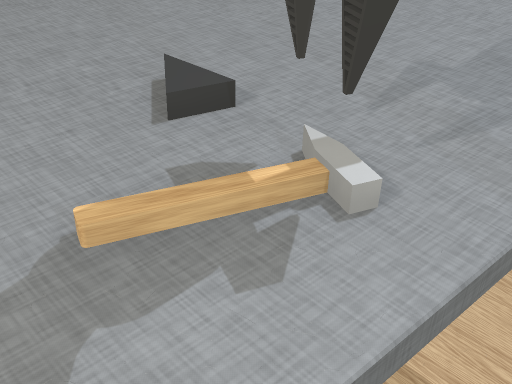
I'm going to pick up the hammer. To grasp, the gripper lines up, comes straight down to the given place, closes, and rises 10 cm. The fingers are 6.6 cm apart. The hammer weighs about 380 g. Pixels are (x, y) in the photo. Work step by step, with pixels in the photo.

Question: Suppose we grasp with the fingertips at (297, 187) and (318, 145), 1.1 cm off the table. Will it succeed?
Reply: Way in: a finger hits the hammer at (315, 129).
Answer: No
